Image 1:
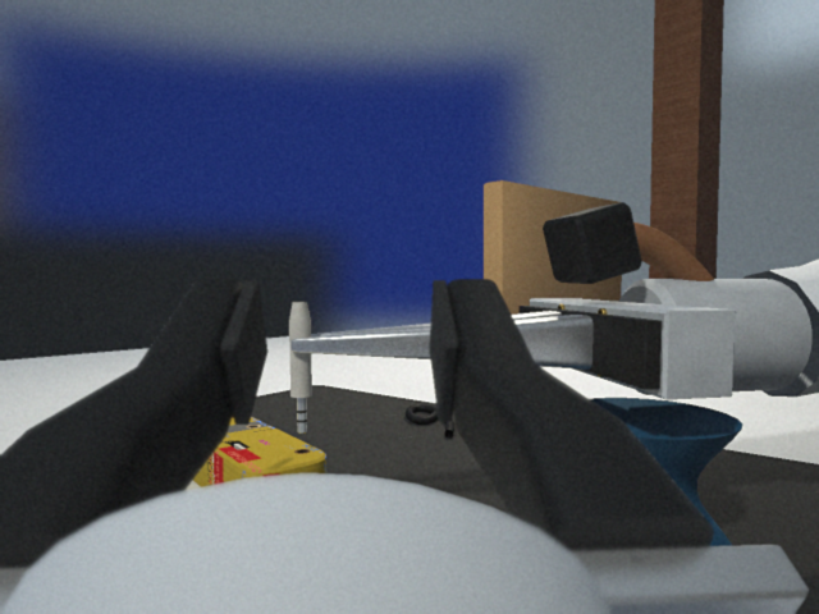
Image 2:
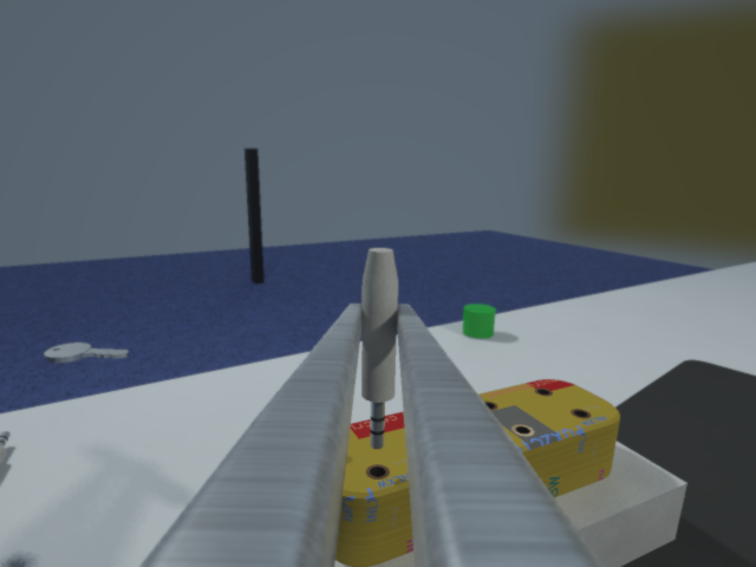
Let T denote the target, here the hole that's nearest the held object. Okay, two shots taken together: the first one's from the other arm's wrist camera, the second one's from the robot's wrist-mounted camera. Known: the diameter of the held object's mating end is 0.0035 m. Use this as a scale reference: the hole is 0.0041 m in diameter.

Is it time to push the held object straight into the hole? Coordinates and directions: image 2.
Yes. It's lined up and straight, so push it straight in.

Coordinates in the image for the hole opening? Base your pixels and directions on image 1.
(302, 451)

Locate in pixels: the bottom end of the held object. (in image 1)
(302, 432)

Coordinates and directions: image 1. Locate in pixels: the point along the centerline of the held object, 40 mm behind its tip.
(300, 325)

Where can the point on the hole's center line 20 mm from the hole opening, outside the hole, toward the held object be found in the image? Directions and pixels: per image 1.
(301, 398)

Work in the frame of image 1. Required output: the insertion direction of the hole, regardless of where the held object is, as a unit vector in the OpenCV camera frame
[0.01, 1.00, 0.06]

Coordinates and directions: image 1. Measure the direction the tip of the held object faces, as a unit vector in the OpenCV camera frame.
[0.01, 1.00, 0.06]

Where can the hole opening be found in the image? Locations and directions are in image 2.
(377, 471)

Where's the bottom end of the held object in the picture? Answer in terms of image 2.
(377, 446)

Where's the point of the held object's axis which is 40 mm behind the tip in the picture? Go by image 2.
(380, 287)

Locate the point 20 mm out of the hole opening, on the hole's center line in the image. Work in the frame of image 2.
(379, 398)

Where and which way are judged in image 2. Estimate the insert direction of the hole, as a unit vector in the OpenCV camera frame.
[-0.02, 0.96, 0.26]

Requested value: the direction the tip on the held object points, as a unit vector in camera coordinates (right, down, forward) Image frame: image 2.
[-0.02, 0.96, 0.26]

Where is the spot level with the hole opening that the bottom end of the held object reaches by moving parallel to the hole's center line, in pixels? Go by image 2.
(376, 472)

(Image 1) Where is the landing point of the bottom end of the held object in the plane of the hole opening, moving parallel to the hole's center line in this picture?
(302, 451)
